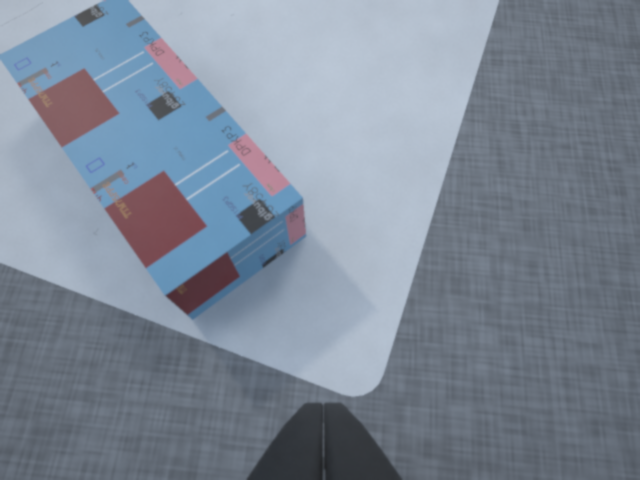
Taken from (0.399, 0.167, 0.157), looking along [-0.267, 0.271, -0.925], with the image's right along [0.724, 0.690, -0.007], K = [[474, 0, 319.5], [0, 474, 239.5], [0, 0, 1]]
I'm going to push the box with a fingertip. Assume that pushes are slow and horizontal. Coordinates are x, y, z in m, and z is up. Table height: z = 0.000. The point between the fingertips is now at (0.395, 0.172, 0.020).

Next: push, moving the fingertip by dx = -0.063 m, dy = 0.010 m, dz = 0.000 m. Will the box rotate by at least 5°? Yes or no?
No

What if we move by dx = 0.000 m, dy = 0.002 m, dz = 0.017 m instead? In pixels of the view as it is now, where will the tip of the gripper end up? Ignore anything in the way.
(330, 398)
